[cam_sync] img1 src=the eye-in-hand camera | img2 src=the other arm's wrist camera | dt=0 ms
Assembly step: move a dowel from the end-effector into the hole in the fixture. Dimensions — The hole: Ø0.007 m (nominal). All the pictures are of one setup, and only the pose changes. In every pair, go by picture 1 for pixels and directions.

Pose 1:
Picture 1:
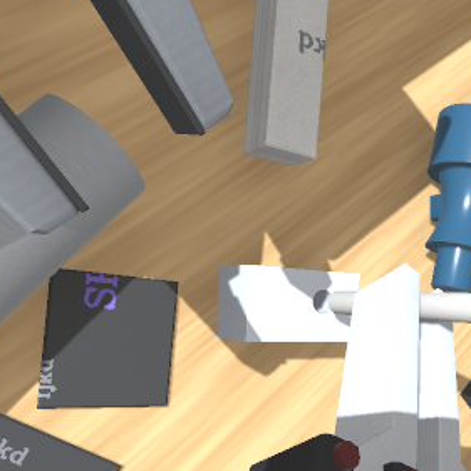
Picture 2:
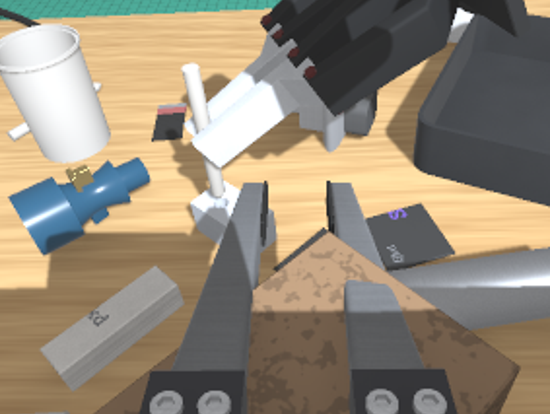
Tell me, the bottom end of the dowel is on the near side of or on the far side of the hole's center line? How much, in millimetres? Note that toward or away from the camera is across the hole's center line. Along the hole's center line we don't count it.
0.0 mm
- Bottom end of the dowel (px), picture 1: [330, 302]
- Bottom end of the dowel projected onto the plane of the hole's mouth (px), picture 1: [323, 301]
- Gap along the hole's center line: 3.9 mm

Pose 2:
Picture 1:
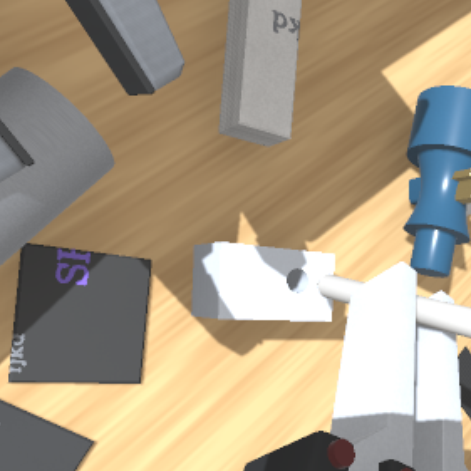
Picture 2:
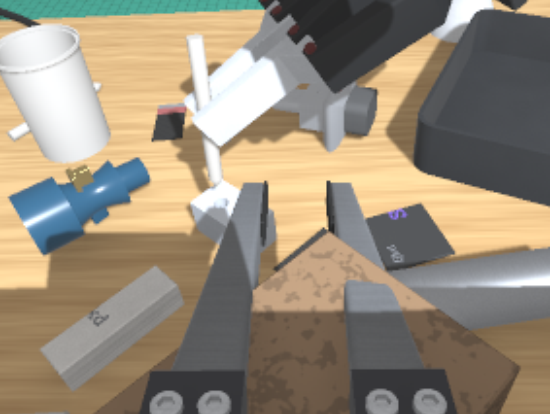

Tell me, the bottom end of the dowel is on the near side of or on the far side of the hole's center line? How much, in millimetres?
Far side, 1.1 mm
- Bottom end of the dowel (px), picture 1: [319, 283]
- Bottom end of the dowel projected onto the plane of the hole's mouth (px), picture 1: [301, 283]
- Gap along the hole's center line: 10.1 mm

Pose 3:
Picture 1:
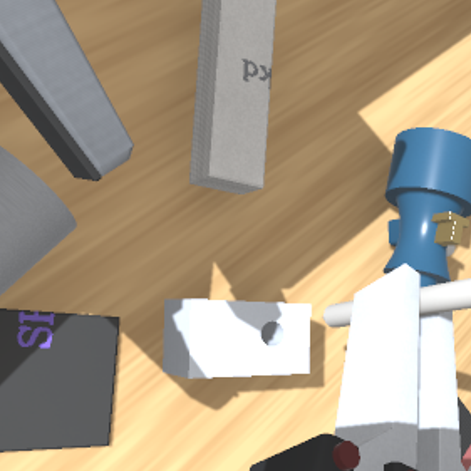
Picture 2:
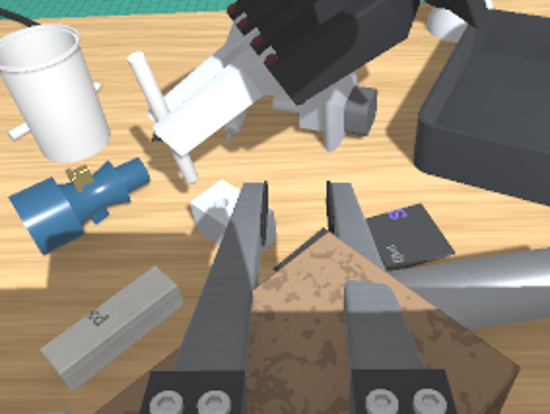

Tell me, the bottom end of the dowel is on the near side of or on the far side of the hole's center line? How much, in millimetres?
Far side, 10.4 mm
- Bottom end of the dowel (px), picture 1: [325, 317]
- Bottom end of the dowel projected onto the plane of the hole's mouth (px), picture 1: [306, 317]
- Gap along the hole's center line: 10.3 mm
